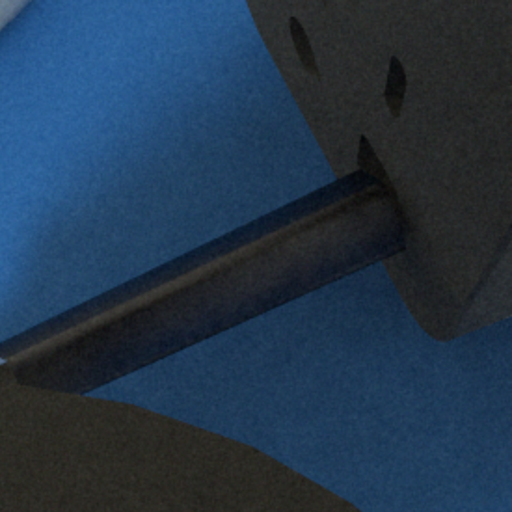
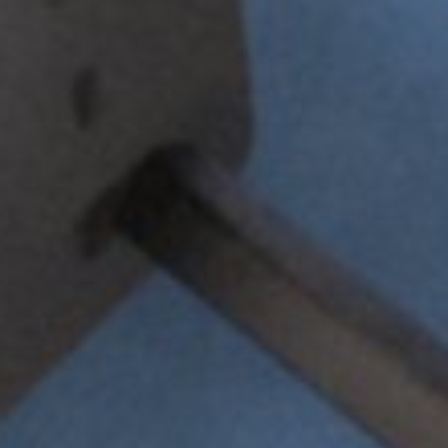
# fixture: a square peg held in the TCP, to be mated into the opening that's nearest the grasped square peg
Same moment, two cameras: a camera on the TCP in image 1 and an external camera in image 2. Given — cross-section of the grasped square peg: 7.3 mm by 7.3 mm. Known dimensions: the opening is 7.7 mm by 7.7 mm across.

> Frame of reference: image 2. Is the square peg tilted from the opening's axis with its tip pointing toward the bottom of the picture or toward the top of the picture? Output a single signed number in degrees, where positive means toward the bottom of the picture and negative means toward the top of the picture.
1
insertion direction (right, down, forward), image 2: [-0.74, -0.65, 0.18]
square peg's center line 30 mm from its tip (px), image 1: (86, 346)
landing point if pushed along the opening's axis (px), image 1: (394, 203)
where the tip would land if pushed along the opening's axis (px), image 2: (140, 176)
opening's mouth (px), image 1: (376, 180)
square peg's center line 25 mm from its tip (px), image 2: (396, 381)
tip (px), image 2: (151, 185)
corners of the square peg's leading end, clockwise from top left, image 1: (355, 165), (386, 183), (408, 254), (377, 232)
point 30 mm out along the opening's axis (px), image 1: (86, 313)
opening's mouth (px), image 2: (112, 213)
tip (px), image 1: (381, 209)
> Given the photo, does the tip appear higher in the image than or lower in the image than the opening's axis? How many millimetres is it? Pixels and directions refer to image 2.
higher, 4 mm
